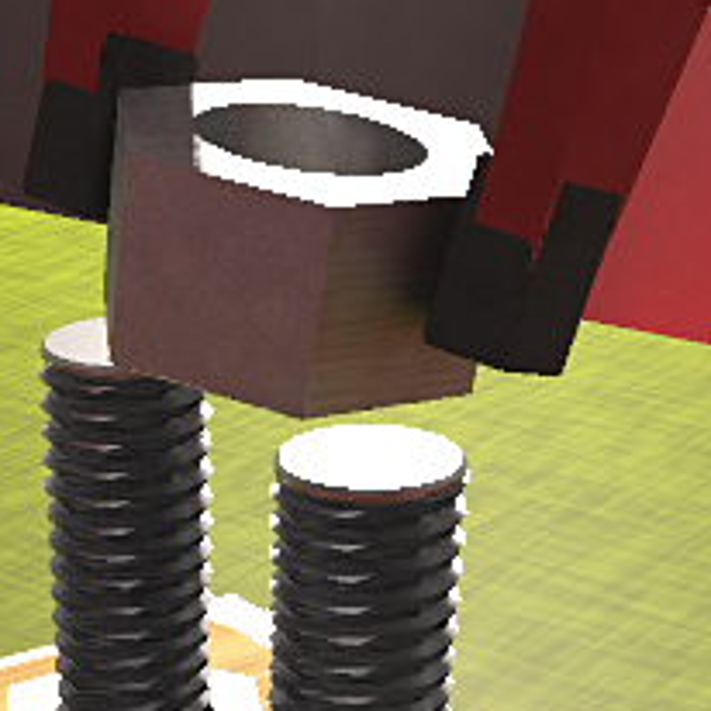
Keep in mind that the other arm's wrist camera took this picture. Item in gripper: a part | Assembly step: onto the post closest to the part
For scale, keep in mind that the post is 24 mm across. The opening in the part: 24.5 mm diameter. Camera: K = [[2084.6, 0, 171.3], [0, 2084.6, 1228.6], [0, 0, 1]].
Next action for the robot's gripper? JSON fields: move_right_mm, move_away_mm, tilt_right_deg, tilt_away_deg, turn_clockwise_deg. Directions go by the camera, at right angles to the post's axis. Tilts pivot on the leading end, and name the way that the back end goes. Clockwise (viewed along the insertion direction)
{"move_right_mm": 10.4, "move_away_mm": 14.1, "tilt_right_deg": -7, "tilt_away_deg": 2, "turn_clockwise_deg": 0}
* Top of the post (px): x=370, y=455
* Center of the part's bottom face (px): x=282, y=342
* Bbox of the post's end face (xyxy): [279, 424, 462, 488]
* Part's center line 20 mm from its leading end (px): x=309, y=142
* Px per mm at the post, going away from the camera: 2.9
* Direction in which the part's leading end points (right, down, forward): [-0.10, 0.74, 0.67]
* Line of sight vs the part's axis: 71 degrees
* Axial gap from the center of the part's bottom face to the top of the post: 17.0 mm
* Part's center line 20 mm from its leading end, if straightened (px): x=286, y=138
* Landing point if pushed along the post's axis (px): x=279, y=498
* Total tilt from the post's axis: 7 degrees
